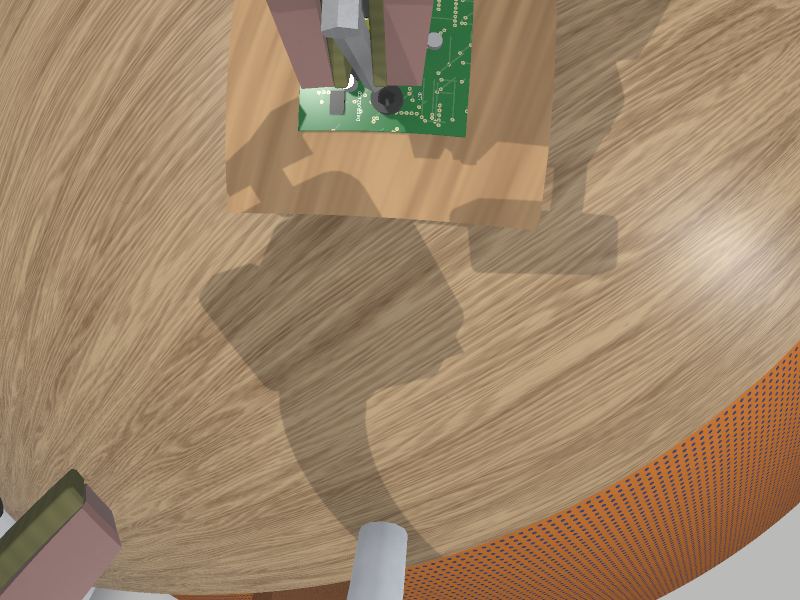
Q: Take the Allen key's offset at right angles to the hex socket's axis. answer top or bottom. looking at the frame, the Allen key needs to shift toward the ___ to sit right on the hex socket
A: bottom
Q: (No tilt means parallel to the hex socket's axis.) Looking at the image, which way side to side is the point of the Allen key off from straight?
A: Left
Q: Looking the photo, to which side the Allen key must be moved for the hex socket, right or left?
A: Right
